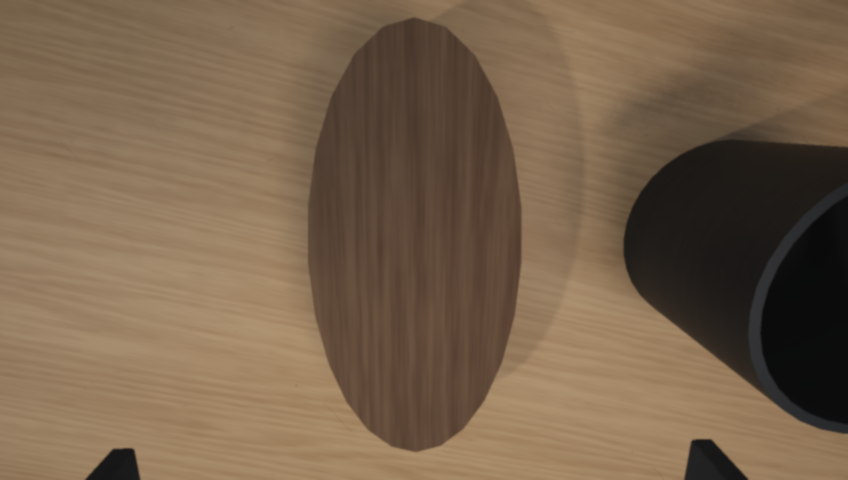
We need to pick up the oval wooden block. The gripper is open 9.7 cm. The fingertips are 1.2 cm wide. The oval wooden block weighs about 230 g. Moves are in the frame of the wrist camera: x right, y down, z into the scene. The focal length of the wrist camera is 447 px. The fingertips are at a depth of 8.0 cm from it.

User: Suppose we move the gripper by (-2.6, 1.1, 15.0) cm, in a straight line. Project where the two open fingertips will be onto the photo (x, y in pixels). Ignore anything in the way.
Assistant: (274, 341) and (464, 339)

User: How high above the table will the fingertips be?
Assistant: -1.0 cm

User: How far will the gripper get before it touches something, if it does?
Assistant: About 10.5 cm

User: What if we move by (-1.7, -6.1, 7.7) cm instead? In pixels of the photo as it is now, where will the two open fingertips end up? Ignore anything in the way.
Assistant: (231, 183) and (508, 182)

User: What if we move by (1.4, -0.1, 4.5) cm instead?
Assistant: (296, 385) and (642, 380)

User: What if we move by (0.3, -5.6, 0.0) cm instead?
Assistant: (155, 158) and (699, 157)

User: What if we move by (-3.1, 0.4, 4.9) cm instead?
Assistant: (139, 398) and (478, 394)

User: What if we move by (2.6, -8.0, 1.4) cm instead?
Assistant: (308, 53) and (768, 54)
